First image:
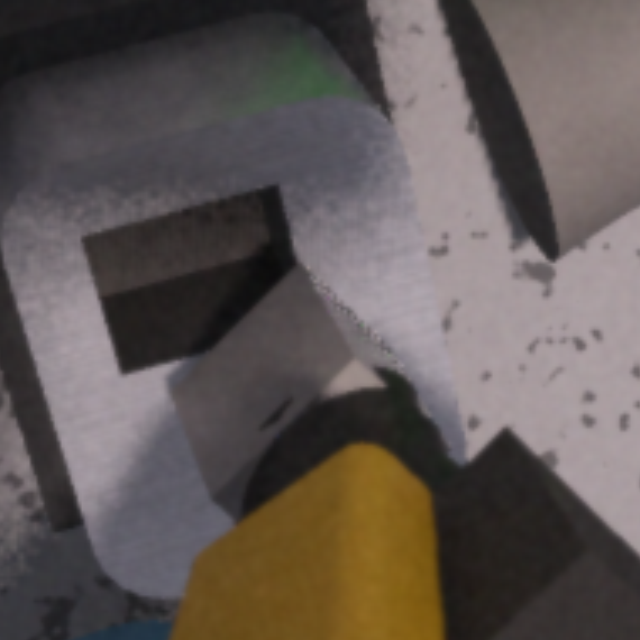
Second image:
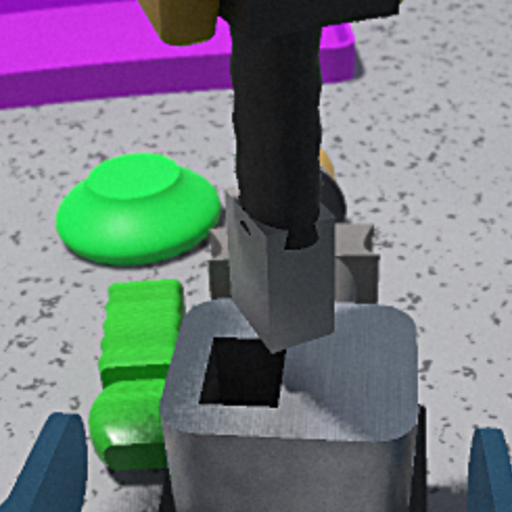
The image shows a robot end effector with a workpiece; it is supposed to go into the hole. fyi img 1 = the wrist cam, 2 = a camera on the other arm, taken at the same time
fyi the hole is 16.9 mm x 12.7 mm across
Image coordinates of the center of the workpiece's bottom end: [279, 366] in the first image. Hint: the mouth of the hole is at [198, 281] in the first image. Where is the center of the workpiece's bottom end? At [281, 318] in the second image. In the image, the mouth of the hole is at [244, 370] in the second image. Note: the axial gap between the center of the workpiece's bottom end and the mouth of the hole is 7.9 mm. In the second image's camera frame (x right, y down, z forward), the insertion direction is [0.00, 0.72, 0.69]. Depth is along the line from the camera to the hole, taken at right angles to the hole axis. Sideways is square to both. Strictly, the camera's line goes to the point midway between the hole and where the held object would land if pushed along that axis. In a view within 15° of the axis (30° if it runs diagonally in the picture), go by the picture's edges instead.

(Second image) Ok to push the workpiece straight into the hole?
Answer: No. Roll the workpiece 31 degrees clockwise, as seen from its tail end. Move the workpiece 6 mm left and 3 mm to the near side. Then slide it straight in.
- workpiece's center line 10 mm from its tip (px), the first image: [302, 413]
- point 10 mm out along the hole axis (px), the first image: [218, 323]
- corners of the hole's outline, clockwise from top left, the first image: [80, 237], [278, 183], [312, 323], [120, 376]
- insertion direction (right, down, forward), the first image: [-0.25, -0.50, 0.83]
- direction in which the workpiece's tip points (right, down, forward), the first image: [-0.25, -0.50, 0.83]
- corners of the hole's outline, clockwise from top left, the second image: [213, 336], [287, 339], [278, 407], [198, 404]
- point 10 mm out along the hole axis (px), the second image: [241, 322]
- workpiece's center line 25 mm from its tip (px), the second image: [278, 183]
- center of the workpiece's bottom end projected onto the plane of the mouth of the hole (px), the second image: [283, 355]
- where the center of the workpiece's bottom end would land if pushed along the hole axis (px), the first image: [262, 332]
